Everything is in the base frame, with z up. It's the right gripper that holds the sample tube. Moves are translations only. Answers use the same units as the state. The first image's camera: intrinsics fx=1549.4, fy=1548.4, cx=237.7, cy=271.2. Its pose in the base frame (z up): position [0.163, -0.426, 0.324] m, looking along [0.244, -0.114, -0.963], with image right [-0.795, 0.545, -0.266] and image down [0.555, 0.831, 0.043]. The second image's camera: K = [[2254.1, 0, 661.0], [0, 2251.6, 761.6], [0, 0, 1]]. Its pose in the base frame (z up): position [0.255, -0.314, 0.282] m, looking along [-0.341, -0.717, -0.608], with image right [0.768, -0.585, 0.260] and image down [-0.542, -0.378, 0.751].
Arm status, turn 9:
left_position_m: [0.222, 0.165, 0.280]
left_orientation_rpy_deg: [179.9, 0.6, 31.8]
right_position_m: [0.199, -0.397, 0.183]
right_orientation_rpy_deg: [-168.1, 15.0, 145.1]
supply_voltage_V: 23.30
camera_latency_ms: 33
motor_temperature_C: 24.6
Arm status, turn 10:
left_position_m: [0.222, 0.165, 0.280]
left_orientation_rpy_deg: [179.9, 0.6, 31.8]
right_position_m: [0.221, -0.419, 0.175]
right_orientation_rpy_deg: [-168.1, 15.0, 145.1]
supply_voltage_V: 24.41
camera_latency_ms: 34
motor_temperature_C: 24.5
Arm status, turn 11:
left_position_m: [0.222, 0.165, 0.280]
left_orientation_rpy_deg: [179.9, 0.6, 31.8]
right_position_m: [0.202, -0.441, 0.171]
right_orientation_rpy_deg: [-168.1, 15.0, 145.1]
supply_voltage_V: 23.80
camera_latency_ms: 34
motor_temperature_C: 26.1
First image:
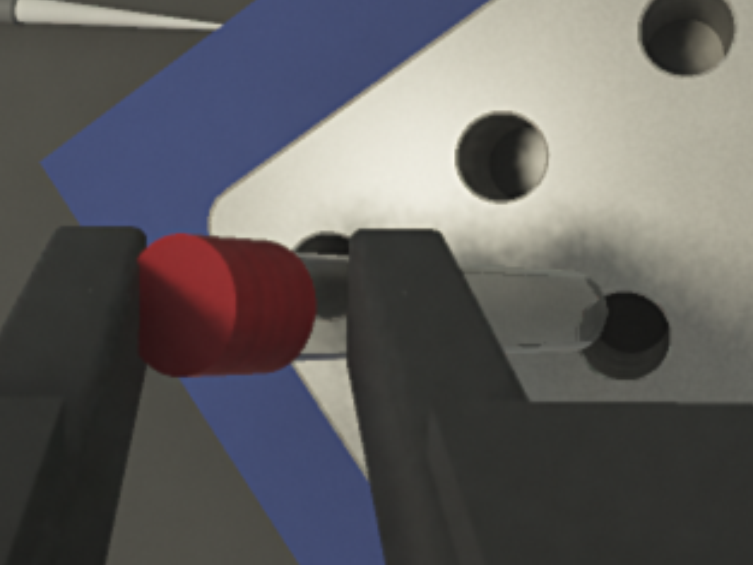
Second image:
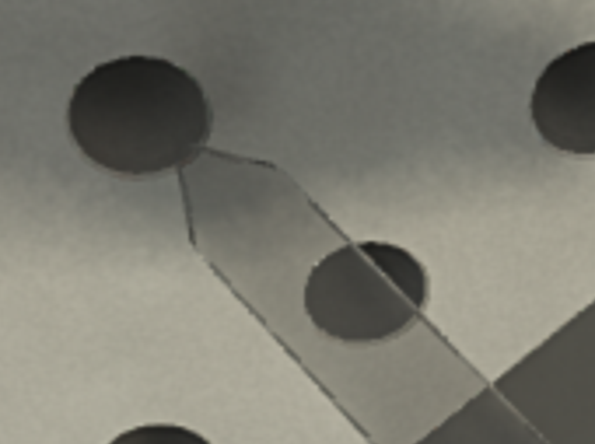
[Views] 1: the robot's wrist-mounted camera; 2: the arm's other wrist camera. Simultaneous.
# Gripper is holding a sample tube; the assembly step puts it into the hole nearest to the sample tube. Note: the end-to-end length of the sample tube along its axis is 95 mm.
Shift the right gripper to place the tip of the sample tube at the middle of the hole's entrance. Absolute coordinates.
[0.201, -0.436, 0.169]

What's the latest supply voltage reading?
23.80 V

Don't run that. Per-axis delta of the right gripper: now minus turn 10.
[-0.019, -0.022, -0.004]

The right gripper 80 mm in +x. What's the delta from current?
[0.080, 0.000, 0.000]
